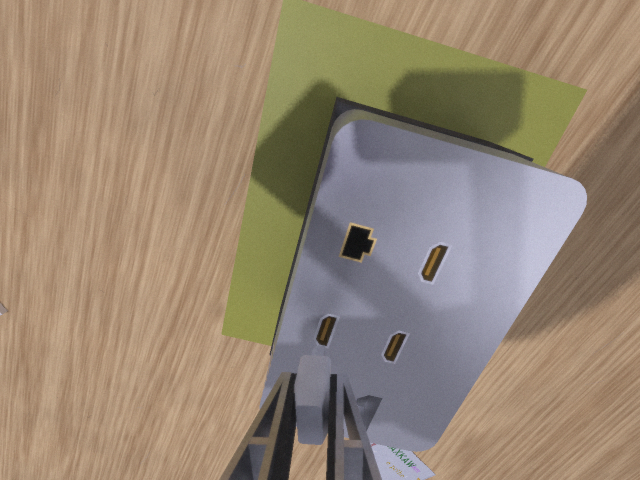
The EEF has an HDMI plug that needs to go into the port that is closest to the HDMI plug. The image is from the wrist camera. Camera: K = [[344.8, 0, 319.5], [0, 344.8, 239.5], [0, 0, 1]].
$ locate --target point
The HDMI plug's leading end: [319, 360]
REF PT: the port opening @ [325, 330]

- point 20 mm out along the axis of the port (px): [324, 369]
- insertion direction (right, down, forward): [0.03, -0.42, 0.91]
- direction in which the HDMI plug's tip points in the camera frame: [0.10, -0.36, 0.93]
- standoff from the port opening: 12.0 mm
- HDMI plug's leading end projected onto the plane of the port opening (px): [320, 338]
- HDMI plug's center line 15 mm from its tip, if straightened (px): [317, 394]
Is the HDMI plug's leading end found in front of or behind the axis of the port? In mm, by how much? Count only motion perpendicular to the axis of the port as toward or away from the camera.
3.8 mm behind
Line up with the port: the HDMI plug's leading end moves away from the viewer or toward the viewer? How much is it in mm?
3.8 mm toward
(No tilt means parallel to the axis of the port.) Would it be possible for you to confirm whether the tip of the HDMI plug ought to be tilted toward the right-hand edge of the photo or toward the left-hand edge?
It ought to be tilted toward the left-hand edge.
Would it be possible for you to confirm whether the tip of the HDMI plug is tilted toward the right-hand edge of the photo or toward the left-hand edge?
It is tilted toward the right-hand edge.
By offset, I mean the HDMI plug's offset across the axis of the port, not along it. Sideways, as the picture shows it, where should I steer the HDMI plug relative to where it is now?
Further right
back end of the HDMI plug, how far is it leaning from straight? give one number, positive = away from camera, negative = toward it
-3°
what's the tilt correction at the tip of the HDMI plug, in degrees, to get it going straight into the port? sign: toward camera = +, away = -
+3°
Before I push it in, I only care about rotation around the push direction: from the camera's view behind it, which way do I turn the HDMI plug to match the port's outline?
Clockwise
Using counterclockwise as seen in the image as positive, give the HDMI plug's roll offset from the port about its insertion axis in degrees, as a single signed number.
17
